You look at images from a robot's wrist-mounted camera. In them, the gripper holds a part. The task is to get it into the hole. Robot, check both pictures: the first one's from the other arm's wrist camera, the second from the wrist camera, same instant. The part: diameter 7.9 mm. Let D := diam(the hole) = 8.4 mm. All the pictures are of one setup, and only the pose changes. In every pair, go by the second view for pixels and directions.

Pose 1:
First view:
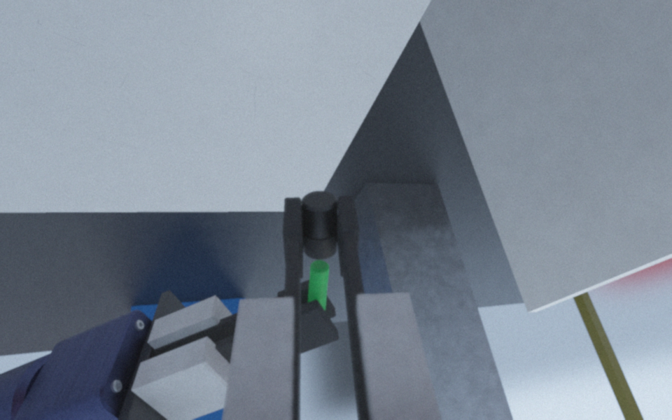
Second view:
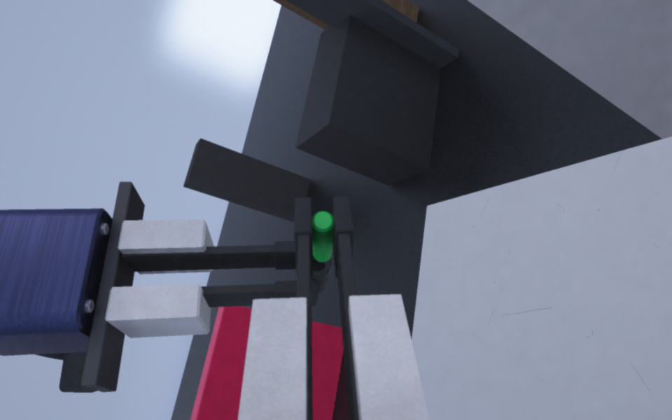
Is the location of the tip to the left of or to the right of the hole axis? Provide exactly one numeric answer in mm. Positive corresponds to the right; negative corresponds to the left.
+2.2

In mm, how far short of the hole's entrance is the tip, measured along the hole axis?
10.3 mm

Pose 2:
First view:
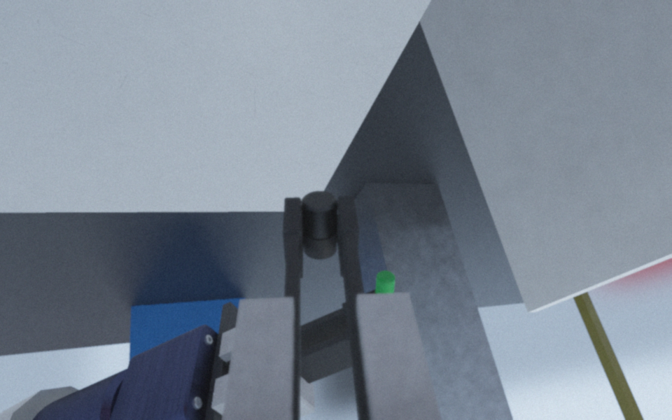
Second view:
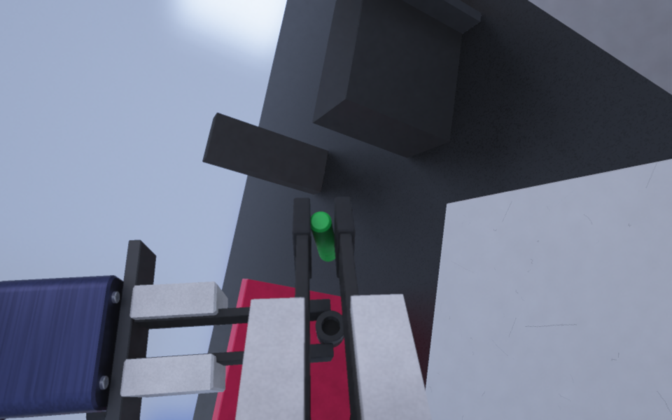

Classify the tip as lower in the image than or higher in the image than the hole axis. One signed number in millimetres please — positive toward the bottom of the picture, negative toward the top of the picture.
-27.9

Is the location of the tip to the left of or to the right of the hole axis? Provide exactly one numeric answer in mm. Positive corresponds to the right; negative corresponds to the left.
-1.2

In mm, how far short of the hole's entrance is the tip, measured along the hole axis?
16.3 mm

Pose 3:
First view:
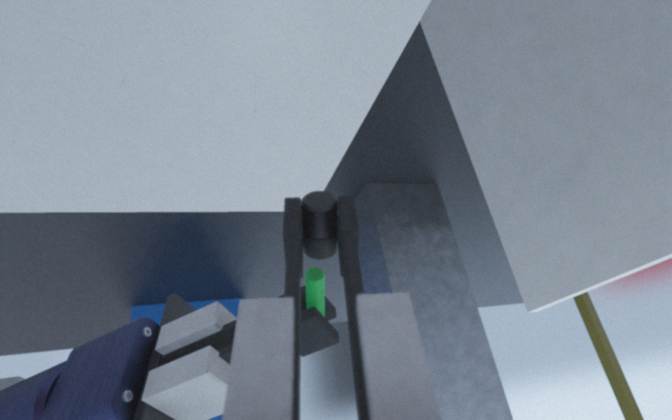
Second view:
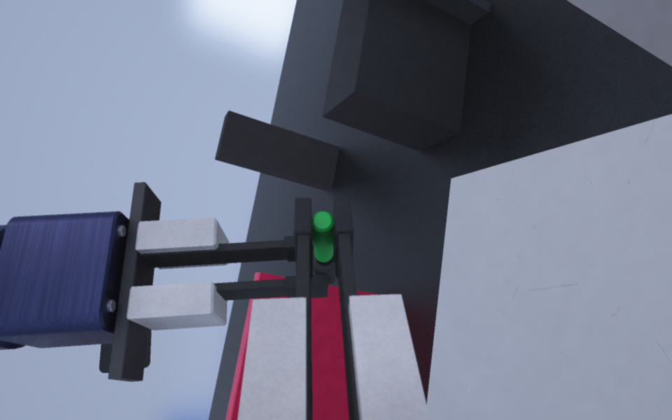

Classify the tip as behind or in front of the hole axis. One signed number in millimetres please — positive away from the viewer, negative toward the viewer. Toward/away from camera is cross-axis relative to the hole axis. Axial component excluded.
-2.5

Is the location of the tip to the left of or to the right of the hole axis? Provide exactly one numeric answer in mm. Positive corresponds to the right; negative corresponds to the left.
-0.3

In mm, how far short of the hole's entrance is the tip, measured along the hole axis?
12.3 mm

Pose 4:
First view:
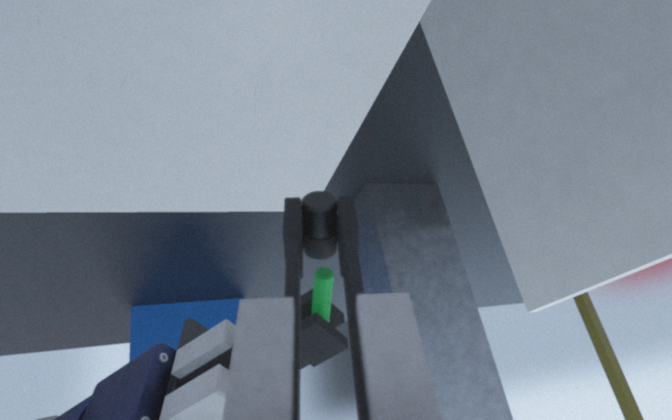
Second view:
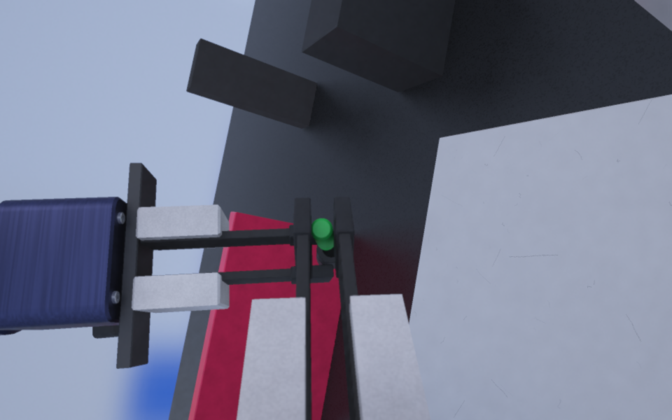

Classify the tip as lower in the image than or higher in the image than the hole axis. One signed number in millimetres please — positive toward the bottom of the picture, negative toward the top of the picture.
-1.3

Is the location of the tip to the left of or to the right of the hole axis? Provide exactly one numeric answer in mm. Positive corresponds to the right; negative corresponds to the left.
-2.6

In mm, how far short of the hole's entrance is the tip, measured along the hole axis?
9.8 mm
